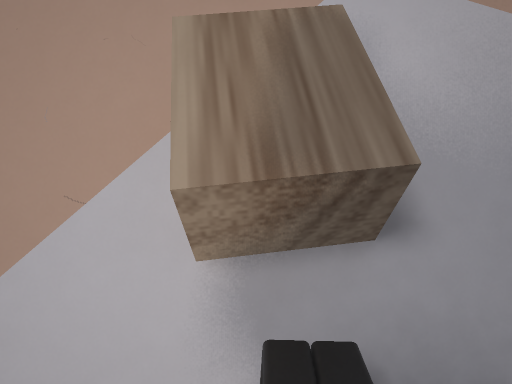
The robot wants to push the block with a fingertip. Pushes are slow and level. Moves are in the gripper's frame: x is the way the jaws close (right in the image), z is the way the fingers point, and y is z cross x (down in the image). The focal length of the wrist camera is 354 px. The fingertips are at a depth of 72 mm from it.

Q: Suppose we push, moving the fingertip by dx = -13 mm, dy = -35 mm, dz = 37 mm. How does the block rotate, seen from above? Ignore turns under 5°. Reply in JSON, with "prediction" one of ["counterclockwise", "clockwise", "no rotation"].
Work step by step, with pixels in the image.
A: The push goes from (308, 374) to (251, 174).
In the image, it goes mostly up.
The center of mass is at (272, 127). Projected to the push's height, it's at (271, 138).
The push's line passes left of the center of mass.
Pushing up, left of the center of mass, turns it clockwise.
Answer: {"prediction": "clockwise"}
